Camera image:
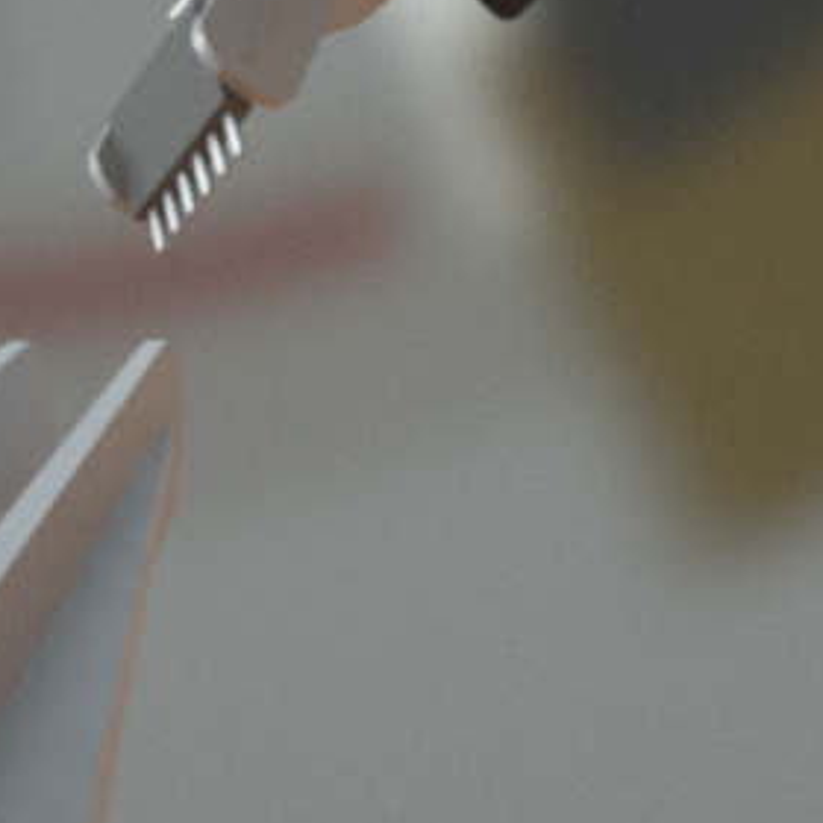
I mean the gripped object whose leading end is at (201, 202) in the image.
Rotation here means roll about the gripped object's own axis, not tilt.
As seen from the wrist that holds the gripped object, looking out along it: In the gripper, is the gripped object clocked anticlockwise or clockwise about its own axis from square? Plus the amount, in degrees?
Clockwise, 3°
